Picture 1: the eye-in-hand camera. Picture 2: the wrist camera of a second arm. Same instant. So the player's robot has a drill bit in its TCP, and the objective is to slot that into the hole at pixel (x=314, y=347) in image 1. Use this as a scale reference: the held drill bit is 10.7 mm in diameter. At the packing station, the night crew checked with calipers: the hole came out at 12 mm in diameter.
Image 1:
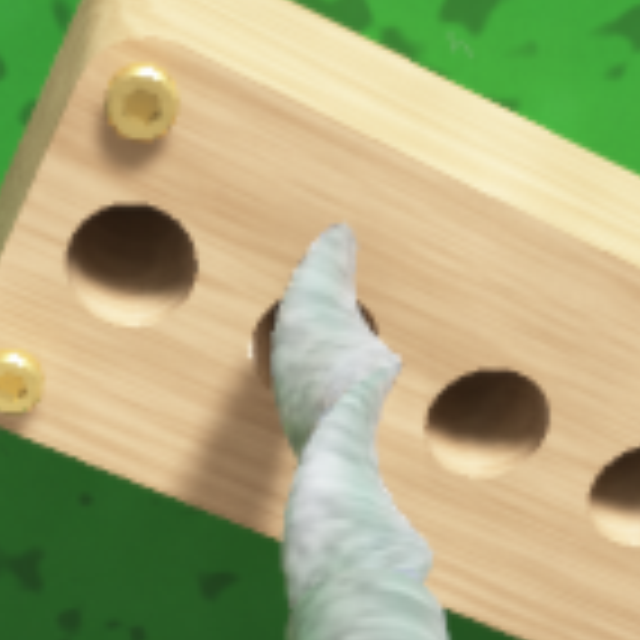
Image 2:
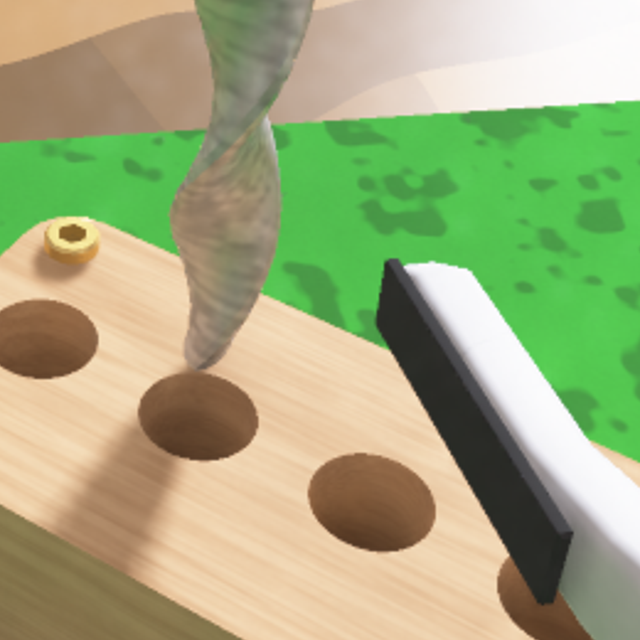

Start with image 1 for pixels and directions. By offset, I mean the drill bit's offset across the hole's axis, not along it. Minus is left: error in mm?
1.7 mm
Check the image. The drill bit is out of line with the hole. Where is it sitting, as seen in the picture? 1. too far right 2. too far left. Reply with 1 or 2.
1
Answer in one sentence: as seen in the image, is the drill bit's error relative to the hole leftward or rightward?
Its error is rightward.
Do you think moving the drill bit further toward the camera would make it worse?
Yes
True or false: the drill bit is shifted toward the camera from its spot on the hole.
True
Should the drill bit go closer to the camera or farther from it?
Farther
